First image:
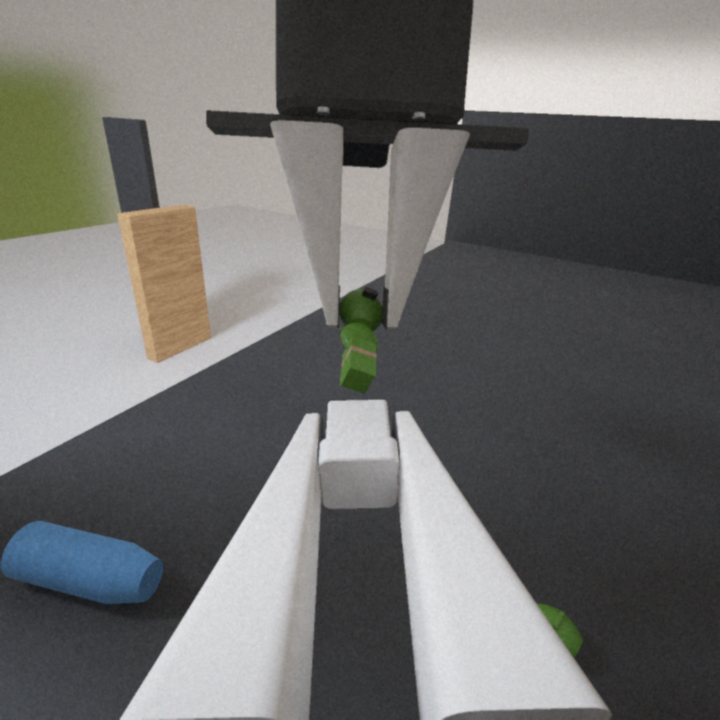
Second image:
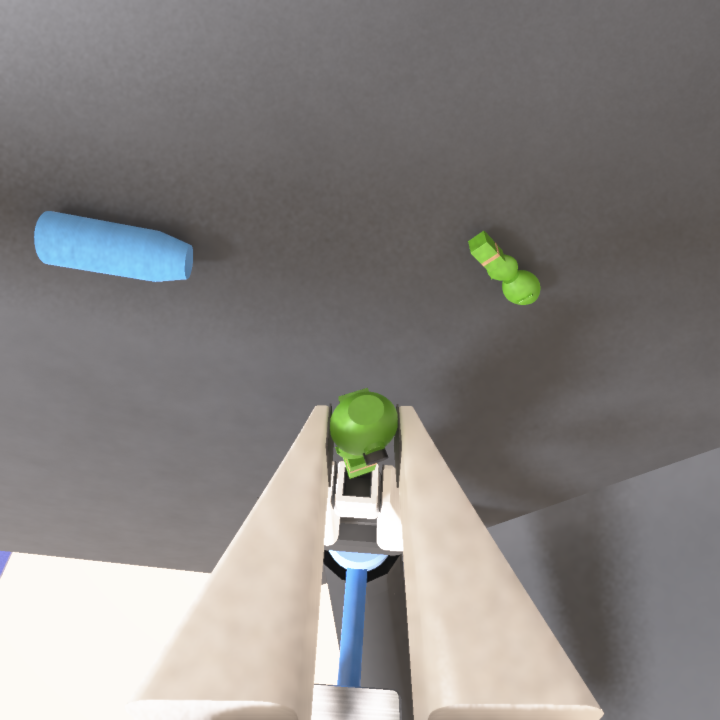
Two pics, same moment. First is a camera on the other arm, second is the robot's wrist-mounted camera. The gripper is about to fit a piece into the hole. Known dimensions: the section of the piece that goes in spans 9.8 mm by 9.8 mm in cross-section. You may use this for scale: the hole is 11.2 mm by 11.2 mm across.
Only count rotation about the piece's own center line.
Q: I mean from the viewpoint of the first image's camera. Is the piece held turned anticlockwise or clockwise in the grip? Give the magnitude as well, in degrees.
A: clockwise, 19.7°

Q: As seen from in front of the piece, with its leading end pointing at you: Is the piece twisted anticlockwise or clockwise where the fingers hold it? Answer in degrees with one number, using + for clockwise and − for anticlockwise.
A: 19.7

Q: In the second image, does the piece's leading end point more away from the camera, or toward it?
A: away

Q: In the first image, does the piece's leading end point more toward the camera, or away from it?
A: toward
